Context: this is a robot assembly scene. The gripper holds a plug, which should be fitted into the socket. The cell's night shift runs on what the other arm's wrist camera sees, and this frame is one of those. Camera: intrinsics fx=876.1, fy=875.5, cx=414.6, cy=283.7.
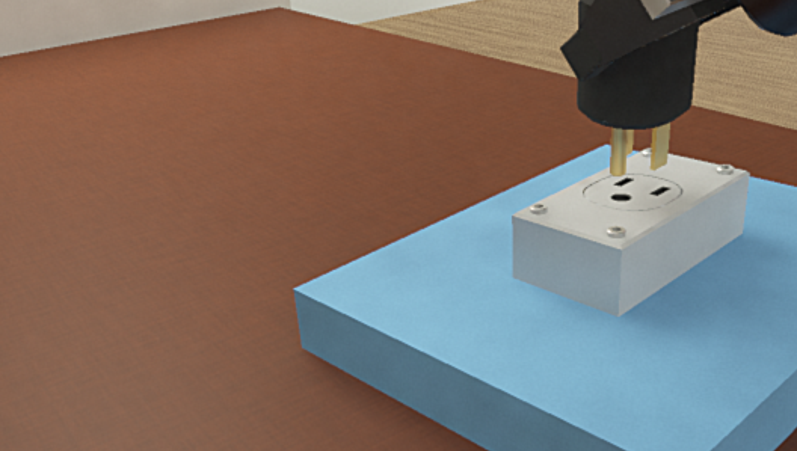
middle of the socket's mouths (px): (632, 191)
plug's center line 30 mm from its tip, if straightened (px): (635, 67)
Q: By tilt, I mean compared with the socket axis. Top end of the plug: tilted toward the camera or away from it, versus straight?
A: Toward
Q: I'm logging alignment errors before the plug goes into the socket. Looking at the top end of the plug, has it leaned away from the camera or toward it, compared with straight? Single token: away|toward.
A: toward
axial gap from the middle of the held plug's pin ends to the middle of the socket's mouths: 7.4 mm
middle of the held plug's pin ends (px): (630, 167)
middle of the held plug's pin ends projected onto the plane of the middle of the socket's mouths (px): (629, 190)
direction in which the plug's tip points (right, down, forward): [0.08, 0.84, 0.53]
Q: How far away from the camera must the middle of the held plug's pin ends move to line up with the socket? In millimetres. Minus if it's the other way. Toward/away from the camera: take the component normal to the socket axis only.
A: -0.7
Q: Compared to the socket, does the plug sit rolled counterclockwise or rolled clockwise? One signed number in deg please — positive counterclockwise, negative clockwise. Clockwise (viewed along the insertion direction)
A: -4
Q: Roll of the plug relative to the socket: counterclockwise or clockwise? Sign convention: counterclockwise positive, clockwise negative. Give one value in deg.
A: -4
